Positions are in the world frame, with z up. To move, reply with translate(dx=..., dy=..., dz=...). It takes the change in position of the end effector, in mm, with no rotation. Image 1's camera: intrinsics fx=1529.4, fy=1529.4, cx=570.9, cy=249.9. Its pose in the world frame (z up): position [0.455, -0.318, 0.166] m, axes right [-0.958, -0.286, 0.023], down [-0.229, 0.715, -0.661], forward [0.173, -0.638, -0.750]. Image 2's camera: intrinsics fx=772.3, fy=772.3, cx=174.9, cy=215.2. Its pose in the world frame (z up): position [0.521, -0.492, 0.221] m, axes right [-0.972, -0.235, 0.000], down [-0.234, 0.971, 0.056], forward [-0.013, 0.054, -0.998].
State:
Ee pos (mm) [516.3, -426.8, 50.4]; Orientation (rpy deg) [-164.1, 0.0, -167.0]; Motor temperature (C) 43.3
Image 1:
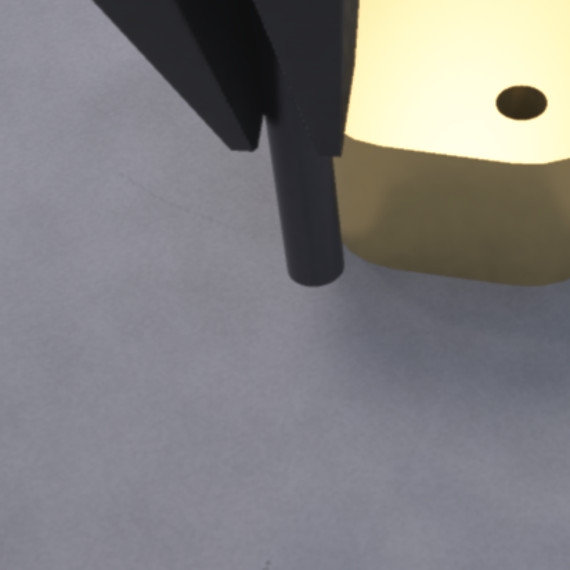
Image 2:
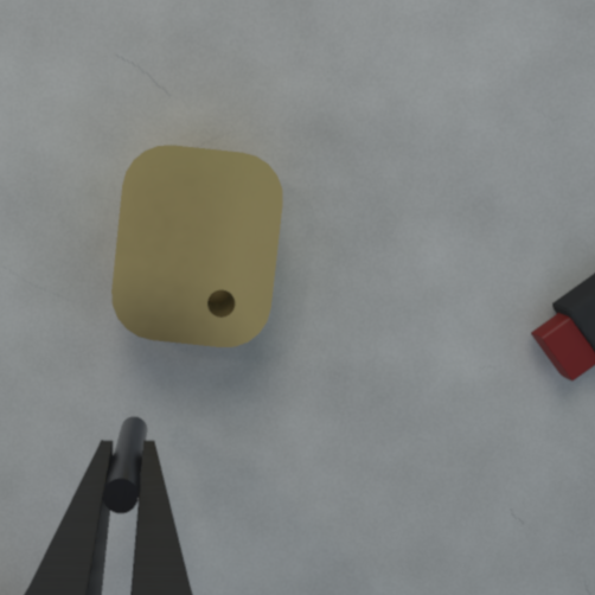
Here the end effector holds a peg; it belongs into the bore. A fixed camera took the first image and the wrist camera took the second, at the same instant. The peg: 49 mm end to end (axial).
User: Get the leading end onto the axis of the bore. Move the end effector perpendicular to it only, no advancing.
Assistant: translate(dx=-14.1, dy=-36.6, dz=0.0)
